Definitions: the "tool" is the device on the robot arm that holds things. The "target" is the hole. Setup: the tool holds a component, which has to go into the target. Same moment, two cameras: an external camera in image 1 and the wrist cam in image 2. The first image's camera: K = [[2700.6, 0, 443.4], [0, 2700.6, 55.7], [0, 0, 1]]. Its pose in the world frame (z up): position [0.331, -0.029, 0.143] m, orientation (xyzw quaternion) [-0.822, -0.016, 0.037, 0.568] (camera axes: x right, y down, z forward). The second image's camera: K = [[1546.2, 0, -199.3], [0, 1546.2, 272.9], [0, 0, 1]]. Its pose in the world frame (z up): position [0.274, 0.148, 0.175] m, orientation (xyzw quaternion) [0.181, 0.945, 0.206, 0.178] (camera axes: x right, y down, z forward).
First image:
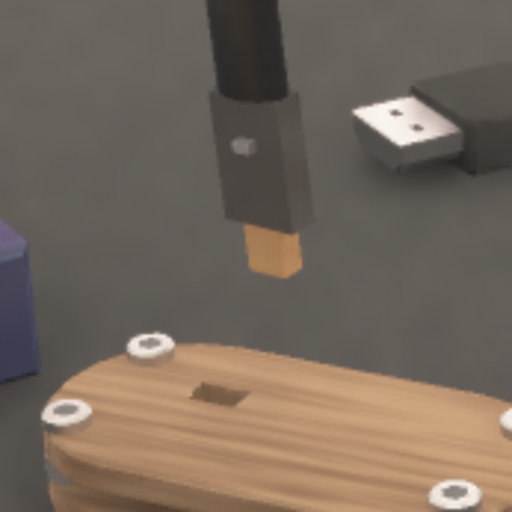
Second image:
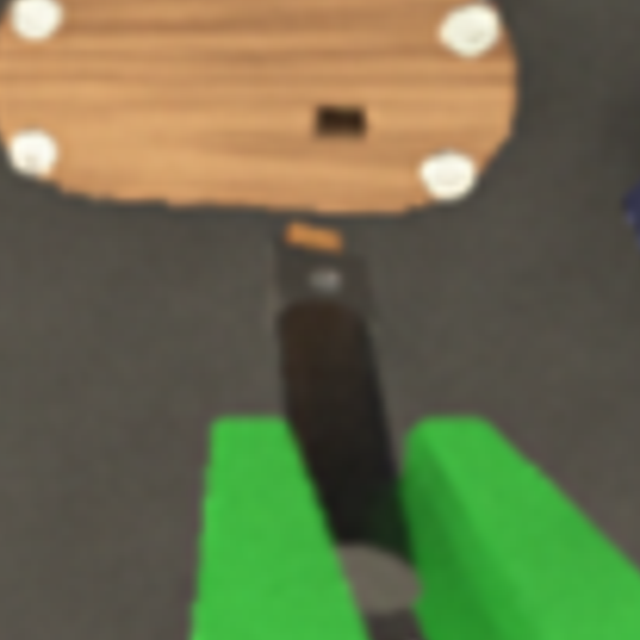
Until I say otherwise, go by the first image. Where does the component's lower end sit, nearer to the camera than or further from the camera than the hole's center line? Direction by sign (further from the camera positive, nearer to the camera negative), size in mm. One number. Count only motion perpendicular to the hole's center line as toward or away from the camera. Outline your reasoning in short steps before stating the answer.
The first image: tip at (276, 269), hole at (218, 394)
The second image: tip at (310, 240), hole at (341, 123)
Let g be the gap along the axis, d the offset away from the first image's camera, and s the offset to the right in the first image
s ≈ 6.7 mm
In the first image it looks 12.1 mm out along the axis: 0.89 g + 0.46 d - 0.01 s = 12.1
In the second image it looks 11.4 mm out along the axis: 0.37 g + 0.86 d + 0.34 s = 11.4
Solving: g = 10.5 mm, d = 6.1 mm
Answer: 6.1
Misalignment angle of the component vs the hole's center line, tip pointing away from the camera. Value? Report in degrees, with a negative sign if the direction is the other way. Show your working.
Tip at (276, 269)
20 mm back along its center line: (252, 88)
If it were straight, that would be at (263, 85)
The difference has a component of 1.8 px nearer to the camera
At about 3.64 px/mm, that's 1.8 / 3.64 = 0.5 mm
Its back end leans asin(0.5 / 20) = 1° that way, so its tip points further from the camera
Answer: 1
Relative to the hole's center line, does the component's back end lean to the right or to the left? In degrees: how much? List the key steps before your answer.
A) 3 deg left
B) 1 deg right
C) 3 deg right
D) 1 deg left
Tip at (276, 269)
20 mm back along its center line: (252, 88)
If it were straight, that would be at (263, 85)
The difference has a component of 10.5 px to the left
At about 10.13 px/mm, that's 10.5 / 10.13 = 1.0 mm
Its back end leans asin(1.0 / 20) = 3° that way, so its tip points to the right
Answer: A
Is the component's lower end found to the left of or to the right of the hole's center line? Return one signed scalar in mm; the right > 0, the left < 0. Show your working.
Tip at (276, 269), hole at (218, 394)
Gap along the axis ≈ 10.5 mm
Pushed straight in, it lands at (282, 361)
Its miss has a component of 66.3 px to the right
Scale that way ≈ 9.85 px/mm
Offset = 66.3 / 9.85 = 6.7 mm
Answer: 6.7
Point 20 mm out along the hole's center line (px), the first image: (204, 212)
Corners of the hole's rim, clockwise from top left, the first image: (187, 397), (204, 382), (250, 391), (232, 406)
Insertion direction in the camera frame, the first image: [0.04, 0.93, 0.35]
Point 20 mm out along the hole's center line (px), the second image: (349, 202)
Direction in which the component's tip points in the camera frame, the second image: [0.23, -0.41, 0.88]
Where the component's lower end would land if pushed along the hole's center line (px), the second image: (308, 197)
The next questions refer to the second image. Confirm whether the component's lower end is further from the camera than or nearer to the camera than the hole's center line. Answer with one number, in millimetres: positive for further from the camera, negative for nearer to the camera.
8.2
